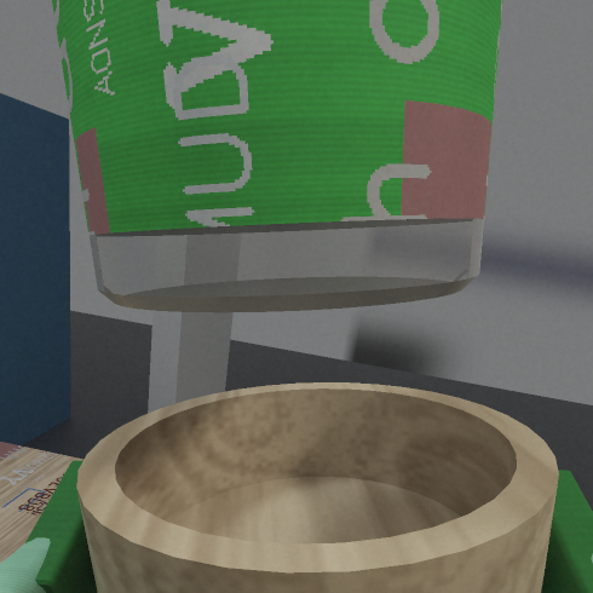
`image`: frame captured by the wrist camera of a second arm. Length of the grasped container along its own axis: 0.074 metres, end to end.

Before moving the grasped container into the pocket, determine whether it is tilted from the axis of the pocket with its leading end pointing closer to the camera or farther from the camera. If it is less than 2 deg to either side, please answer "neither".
neither
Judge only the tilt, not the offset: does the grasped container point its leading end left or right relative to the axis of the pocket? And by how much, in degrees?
0 deg
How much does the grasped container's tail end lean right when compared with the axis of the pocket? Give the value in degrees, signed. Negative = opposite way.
0
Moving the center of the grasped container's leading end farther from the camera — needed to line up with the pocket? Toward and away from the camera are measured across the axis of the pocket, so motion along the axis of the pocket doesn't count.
no
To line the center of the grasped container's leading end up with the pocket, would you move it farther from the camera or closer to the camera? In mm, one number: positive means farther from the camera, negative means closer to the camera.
-1.6
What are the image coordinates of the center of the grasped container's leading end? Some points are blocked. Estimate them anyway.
(287, 289)
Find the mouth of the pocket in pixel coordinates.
(311, 440)
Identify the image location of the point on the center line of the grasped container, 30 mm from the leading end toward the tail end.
(279, 73)
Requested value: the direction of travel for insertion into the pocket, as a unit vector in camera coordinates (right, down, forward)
[0.04, 0.94, 0.34]
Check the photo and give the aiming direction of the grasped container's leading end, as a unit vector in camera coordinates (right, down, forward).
[0.04, 0.94, 0.34]
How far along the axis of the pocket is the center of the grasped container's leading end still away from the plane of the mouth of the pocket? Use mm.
25.8 mm
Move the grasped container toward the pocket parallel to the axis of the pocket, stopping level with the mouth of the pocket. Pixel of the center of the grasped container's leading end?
(293, 437)
